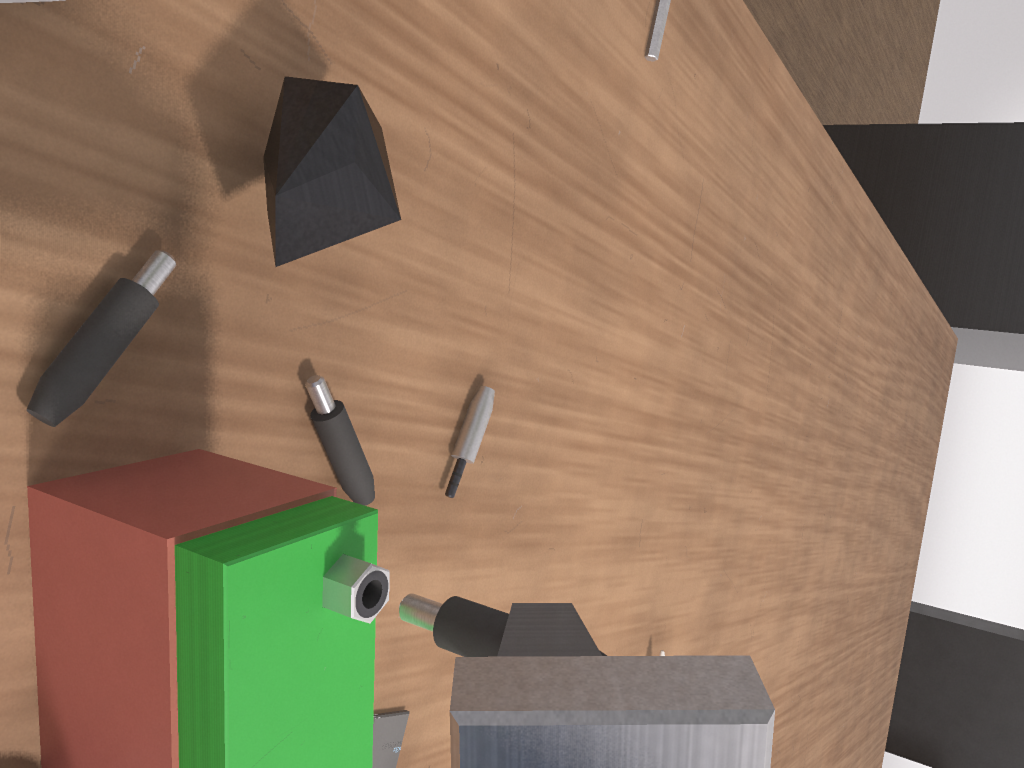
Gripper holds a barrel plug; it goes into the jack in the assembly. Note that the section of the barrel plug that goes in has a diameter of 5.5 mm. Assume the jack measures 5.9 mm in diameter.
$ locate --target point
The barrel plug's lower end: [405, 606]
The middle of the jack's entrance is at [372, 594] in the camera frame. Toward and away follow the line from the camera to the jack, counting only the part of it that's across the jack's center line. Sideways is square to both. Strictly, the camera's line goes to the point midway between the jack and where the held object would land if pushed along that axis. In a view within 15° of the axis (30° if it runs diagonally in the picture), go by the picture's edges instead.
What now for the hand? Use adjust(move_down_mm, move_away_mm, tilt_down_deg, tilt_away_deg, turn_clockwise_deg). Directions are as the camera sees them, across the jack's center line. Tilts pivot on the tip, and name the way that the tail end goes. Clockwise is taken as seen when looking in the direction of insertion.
adjust(0.0, 0.0, 0, 0, 0)

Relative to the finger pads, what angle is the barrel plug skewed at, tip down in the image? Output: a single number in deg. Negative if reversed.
0
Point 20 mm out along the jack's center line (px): [450, 622]
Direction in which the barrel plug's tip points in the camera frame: [-0.82, -0.14, 0.55]
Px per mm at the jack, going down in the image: 5.2
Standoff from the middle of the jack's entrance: 9 mm
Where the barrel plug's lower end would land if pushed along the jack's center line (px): [372, 594]
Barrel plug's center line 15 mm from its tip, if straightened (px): [466, 628]
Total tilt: 0 degrees
